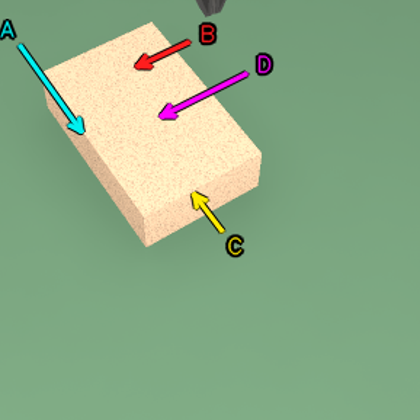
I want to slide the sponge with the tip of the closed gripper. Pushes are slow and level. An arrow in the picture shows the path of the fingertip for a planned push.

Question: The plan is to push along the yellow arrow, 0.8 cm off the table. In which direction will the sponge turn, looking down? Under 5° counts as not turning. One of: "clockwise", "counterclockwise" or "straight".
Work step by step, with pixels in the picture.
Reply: The push goes from (222, 230) to (194, 194).
In the picture, it goes mostly up.
The center of mass is at (149, 129). Projected to the push's height, it's at (149, 137).
The push's line passes through the center of mass.
Pushing up, through the center of mass, slides it with almost no turn.
Answer: straight
